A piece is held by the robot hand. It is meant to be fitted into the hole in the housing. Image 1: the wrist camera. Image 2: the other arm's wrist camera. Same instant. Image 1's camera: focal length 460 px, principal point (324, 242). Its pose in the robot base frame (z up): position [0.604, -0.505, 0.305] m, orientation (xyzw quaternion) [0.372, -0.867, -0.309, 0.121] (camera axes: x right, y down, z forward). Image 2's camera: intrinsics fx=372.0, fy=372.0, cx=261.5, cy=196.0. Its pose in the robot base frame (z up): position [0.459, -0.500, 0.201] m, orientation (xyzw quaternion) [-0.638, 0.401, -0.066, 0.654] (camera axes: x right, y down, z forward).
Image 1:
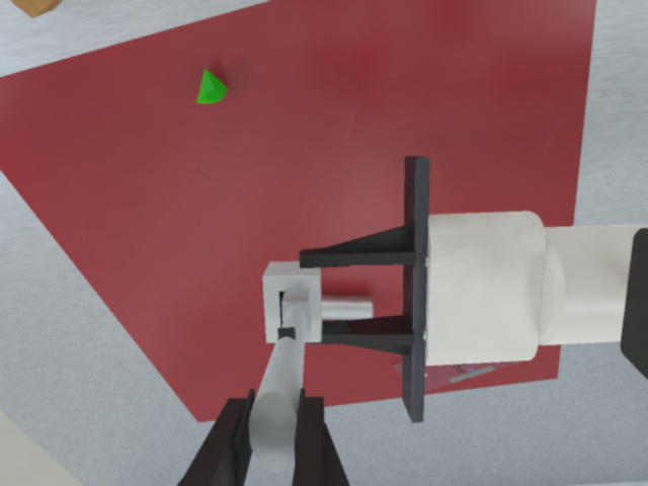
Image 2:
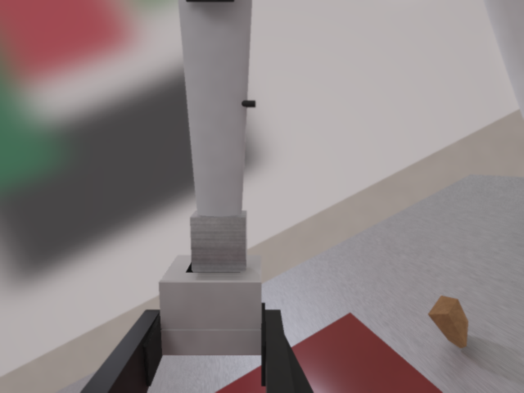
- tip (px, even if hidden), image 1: (298, 305)
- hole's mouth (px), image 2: (214, 266)
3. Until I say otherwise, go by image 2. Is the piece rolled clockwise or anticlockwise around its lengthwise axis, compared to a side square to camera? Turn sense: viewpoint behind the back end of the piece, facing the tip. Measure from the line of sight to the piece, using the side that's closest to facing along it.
clockwise
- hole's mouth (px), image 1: (292, 309)
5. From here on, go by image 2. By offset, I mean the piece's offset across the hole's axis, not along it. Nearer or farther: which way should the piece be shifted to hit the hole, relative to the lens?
Farther
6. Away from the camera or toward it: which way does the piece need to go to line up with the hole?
away
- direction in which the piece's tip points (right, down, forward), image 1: [0.02, -0.22, 0.98]
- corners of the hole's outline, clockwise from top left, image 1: (278, 291), (304, 290), (305, 328), (280, 328)
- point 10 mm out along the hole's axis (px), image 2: (214, 236)
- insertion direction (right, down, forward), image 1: [0.01, -0.22, 0.98]
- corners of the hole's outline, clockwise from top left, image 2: (191, 260), (242, 260), (240, 272), (185, 272)
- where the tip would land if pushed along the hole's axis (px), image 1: (298, 305)
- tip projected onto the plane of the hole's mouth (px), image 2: (220, 269)
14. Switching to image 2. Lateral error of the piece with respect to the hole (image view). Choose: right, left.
Right
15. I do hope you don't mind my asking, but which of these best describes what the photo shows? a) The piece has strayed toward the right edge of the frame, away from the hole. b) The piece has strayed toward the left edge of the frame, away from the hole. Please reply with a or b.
a
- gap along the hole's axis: 1.1 mm
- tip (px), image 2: (220, 266)
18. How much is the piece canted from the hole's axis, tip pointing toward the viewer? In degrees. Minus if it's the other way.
0
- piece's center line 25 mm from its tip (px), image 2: (219, 187)
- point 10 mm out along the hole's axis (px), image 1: (290, 318)
